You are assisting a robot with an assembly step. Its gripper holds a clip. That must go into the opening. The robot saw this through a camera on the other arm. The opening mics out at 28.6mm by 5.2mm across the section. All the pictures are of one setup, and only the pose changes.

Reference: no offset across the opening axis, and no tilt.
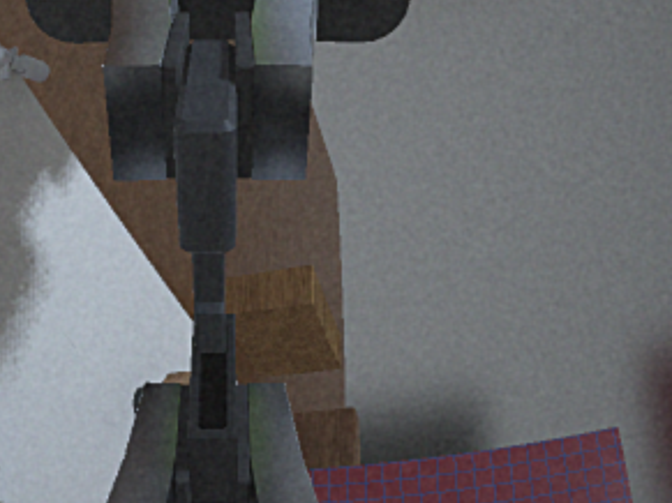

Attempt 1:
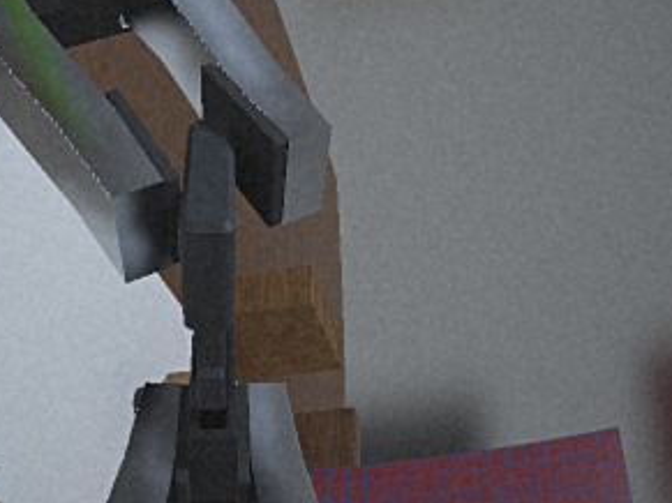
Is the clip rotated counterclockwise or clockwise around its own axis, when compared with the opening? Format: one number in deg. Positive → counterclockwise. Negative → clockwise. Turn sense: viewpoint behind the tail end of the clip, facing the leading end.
0

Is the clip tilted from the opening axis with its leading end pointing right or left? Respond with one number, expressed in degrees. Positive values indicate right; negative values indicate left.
0

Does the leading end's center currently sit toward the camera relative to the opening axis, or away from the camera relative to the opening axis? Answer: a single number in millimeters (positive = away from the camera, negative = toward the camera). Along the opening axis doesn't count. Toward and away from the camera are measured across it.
0

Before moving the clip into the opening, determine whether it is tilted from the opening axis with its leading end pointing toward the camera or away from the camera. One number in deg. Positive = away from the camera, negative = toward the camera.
0

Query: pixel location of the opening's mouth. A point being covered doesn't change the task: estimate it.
[213, 369]

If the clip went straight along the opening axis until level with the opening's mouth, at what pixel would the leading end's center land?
[213, 368]

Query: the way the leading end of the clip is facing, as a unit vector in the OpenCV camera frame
[0.00, 0.83, 0.56]

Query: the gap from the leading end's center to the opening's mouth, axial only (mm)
3 mm

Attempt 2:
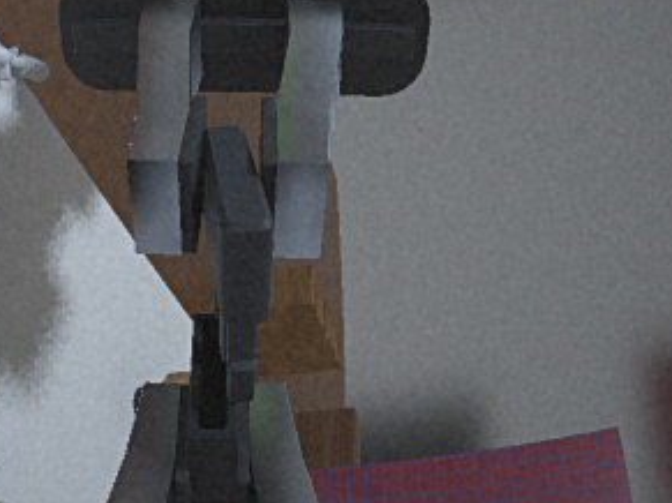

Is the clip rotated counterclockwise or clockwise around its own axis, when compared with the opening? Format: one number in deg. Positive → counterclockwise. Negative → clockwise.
7

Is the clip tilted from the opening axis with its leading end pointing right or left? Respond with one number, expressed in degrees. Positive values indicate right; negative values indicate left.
0

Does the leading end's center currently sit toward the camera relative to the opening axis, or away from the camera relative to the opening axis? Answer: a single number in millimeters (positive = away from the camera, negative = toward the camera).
4

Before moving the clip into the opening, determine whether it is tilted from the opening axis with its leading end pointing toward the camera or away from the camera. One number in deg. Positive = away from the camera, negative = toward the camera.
0

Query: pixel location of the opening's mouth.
[213, 369]

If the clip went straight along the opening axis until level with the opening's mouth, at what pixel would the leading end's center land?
[232, 353]

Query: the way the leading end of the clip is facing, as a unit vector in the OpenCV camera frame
[0.00, 0.84, 0.55]

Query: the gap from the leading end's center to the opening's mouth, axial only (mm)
0 mm

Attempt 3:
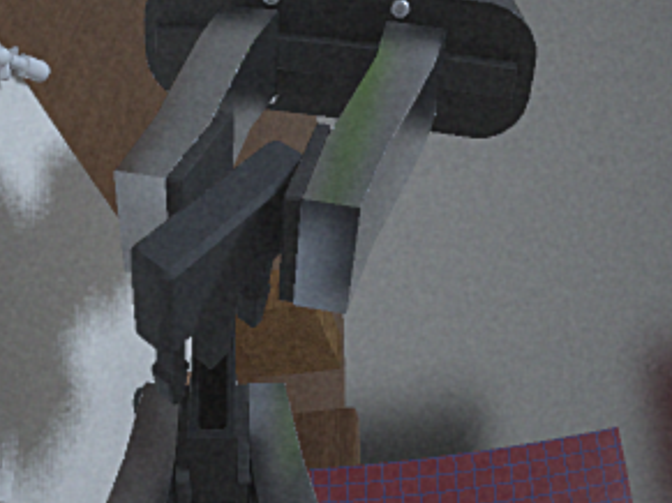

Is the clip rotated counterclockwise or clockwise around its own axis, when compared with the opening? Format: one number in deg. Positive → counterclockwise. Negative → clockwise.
-39

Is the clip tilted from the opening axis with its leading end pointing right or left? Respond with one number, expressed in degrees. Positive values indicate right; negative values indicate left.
-4

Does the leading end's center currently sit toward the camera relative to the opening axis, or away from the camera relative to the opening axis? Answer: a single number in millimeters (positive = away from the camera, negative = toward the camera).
0

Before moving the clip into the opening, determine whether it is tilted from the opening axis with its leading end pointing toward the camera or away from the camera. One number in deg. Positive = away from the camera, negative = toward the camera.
13

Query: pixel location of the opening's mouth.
[213, 369]

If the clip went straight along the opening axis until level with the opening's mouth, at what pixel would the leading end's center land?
[211, 368]

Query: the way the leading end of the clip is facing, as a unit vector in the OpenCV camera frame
[-0.07, 0.69, 0.72]

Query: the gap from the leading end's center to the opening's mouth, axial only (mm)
4 mm

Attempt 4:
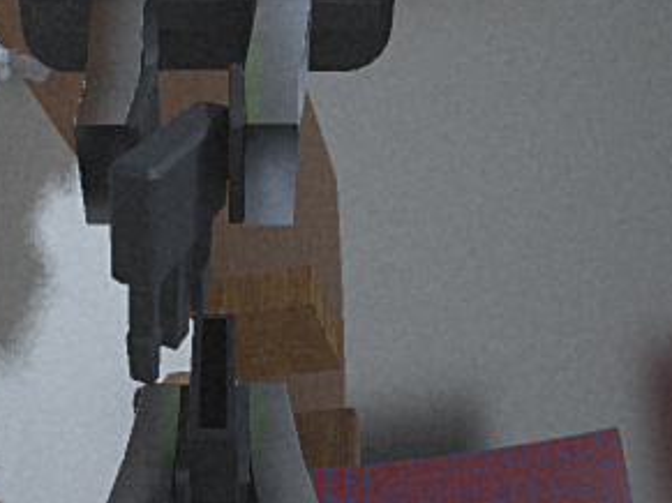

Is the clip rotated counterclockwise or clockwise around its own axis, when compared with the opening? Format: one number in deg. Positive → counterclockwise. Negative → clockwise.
-21

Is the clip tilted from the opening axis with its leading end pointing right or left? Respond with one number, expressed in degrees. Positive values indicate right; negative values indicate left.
-4

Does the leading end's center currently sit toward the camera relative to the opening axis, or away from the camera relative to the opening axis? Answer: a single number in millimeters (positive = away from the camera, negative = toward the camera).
2

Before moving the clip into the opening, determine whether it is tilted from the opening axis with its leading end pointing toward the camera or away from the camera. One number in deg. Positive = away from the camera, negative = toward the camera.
-5

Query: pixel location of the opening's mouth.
[213, 369]

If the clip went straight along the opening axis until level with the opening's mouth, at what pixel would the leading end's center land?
[173, 365]

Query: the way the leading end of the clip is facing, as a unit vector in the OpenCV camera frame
[-0.07, 0.88, 0.47]

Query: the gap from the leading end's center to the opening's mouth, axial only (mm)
7 mm

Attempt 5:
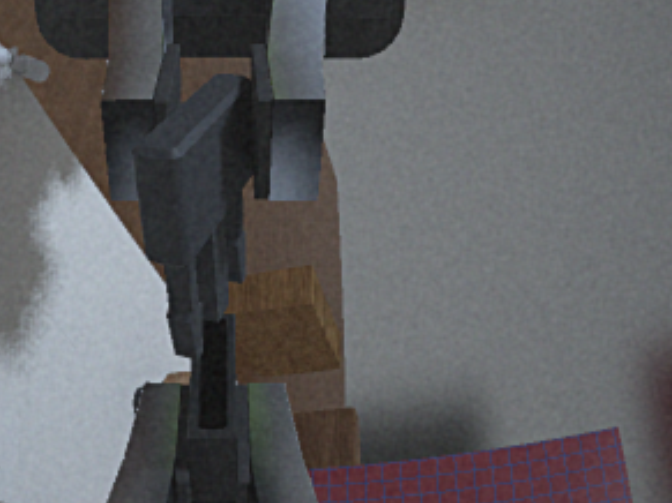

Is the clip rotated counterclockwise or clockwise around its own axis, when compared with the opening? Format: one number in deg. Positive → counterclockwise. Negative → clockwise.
-21

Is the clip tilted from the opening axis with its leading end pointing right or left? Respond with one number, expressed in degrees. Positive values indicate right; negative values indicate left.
2

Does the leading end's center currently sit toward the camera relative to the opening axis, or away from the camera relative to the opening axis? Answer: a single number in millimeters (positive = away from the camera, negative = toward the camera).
5

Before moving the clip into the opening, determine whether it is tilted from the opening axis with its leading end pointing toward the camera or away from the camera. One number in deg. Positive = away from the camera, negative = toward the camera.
-2

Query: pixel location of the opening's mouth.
[213, 369]

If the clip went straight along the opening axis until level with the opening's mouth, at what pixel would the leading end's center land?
[213, 348]

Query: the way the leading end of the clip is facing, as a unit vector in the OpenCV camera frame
[0.04, 0.85, 0.52]

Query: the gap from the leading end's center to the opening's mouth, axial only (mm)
10 mm
